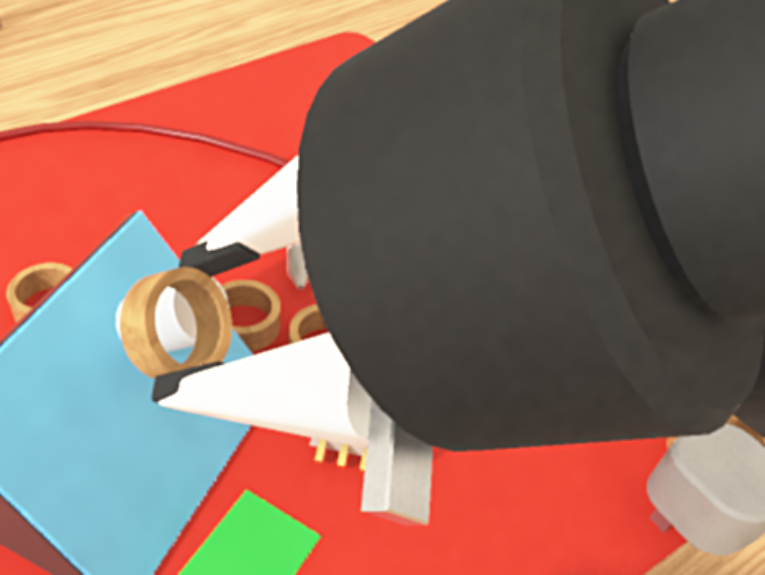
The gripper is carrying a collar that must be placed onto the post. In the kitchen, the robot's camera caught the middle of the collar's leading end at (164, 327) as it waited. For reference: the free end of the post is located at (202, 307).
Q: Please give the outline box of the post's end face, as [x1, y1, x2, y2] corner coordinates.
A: [173, 271, 229, 342]
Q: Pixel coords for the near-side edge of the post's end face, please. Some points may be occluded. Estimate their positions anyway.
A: (174, 314)
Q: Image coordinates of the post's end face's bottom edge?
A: (211, 341)
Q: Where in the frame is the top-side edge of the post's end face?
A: (192, 272)
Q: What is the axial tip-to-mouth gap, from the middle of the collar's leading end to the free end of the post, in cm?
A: 0.52
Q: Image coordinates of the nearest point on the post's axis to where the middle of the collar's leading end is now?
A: (212, 303)
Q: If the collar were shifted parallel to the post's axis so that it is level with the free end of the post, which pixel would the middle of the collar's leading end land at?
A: (153, 330)
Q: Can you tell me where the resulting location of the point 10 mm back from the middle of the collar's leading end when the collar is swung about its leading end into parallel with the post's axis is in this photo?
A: (185, 321)
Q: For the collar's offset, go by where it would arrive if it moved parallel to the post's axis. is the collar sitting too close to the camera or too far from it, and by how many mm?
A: too close to the camera, 20.1 mm
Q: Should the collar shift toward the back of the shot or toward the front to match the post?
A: Toward the back
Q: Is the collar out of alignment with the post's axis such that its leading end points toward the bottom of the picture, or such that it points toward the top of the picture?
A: up
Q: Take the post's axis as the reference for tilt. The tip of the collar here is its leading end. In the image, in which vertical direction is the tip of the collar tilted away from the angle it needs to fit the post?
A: Up
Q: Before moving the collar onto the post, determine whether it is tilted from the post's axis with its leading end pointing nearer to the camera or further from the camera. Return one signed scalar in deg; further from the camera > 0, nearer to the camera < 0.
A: -0.7
